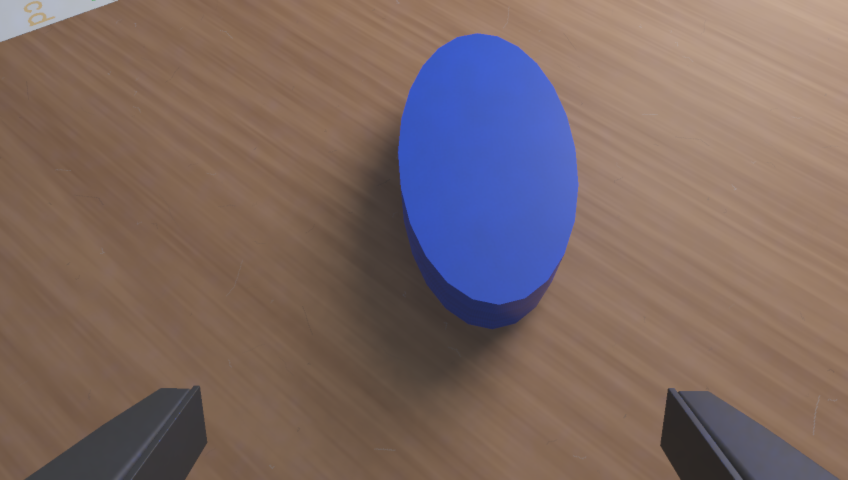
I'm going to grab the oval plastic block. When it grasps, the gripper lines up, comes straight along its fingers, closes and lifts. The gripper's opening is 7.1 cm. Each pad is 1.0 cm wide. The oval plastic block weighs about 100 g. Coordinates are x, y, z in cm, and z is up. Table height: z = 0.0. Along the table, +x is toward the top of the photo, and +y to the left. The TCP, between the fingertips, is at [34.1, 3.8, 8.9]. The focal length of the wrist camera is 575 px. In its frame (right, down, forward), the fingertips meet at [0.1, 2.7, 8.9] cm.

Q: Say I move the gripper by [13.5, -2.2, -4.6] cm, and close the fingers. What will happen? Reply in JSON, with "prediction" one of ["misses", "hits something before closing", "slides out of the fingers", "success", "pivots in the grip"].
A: {"prediction": "misses"}

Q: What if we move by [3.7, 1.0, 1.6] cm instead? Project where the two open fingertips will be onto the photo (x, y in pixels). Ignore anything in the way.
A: [150, 159] and [591, 159]

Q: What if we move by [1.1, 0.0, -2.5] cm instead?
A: [257, 382] and [607, 384]

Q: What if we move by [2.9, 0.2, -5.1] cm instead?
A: [284, 339] and [561, 340]
